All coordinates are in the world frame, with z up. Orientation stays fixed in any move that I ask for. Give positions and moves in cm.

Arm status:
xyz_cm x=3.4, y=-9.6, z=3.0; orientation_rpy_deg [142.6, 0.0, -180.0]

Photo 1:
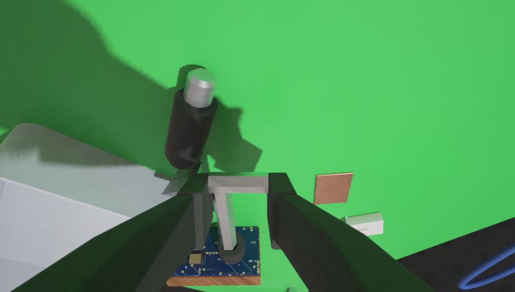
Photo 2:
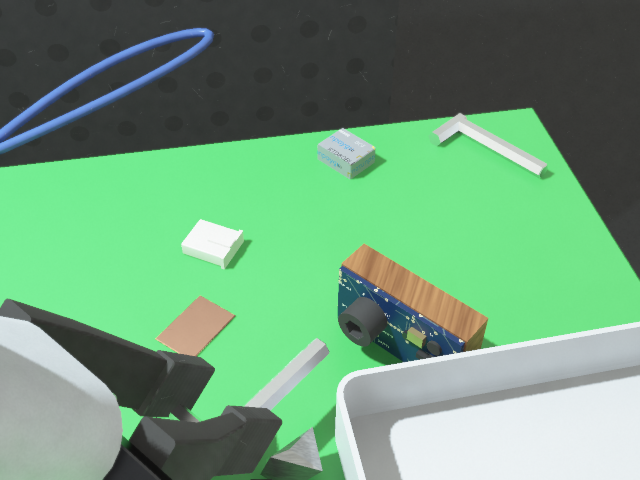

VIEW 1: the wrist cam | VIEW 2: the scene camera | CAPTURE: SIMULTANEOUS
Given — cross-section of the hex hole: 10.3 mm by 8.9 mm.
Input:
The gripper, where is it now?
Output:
x=3.4, y=-9.6, z=3.0

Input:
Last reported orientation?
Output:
[142.6, 0.0, -180.0]
